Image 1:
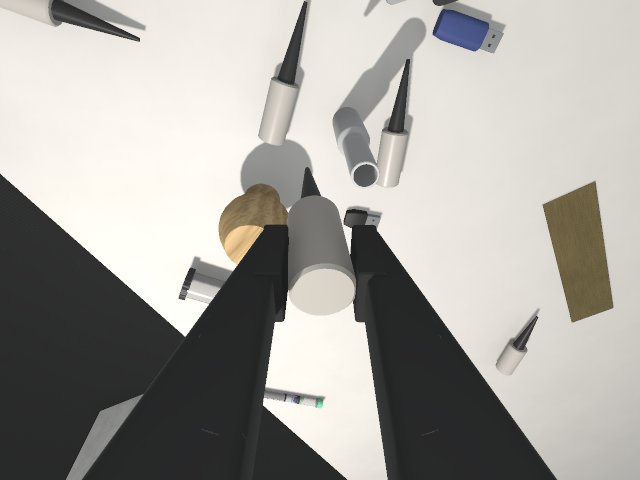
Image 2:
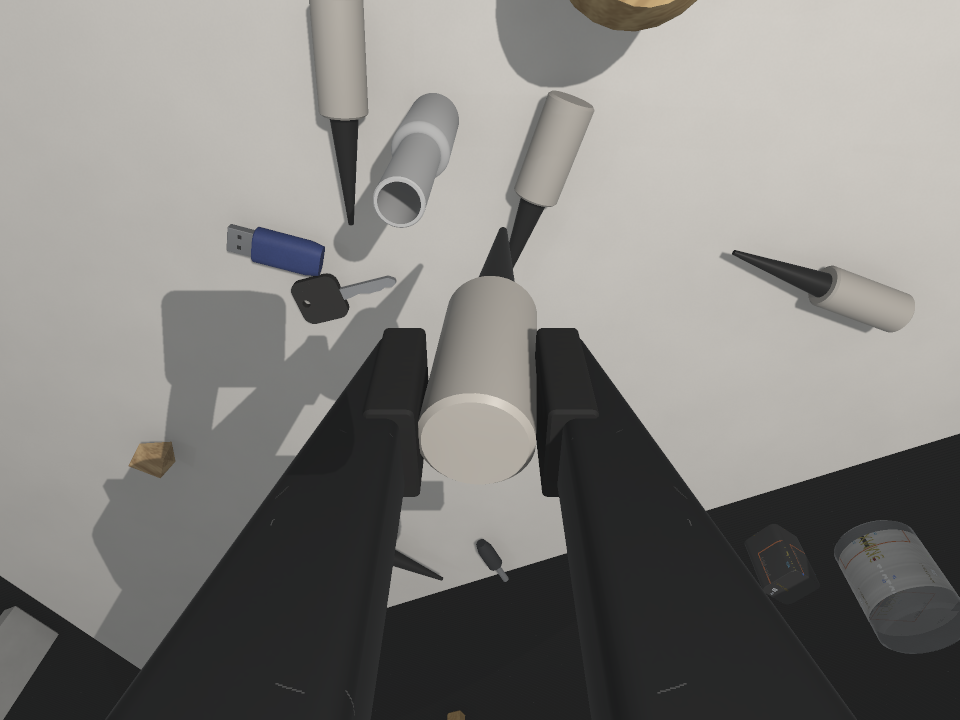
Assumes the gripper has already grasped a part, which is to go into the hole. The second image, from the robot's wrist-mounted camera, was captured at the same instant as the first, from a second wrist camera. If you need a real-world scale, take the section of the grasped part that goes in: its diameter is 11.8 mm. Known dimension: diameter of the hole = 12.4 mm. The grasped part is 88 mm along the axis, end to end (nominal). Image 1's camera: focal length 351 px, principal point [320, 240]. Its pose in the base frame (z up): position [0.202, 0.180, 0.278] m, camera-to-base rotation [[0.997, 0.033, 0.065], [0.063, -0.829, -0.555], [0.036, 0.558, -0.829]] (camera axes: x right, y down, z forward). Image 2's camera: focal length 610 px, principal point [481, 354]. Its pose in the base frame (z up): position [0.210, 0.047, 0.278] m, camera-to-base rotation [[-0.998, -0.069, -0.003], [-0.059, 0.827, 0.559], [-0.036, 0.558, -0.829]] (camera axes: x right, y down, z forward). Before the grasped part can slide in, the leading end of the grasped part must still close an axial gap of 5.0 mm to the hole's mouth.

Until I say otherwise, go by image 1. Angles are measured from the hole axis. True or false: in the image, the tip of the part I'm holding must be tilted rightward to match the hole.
True
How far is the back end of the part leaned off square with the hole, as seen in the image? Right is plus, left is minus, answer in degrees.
2.5°
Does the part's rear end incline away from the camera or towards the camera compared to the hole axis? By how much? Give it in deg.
0.5 degrees away
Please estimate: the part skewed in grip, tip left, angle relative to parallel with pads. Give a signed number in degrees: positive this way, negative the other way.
+4.6
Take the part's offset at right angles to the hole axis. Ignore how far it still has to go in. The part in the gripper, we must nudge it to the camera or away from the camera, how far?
Away from the camera, 12 mm.
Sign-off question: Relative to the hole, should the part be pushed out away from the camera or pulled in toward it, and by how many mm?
Out away from the camera, 12 mm
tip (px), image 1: [307, 169]
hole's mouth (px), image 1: [365, 175]
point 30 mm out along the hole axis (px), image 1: [375, 203]
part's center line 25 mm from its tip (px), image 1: [310, 192]
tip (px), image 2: [503, 230]
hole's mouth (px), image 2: [399, 203]
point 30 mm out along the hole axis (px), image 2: [380, 247]
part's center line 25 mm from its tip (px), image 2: [497, 270]
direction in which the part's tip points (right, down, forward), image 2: [0.08, -0.56, 0.83]
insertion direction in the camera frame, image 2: [0.04, -0.56, 0.83]
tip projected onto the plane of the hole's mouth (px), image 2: [503, 224]
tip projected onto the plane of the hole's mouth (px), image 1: [307, 165]
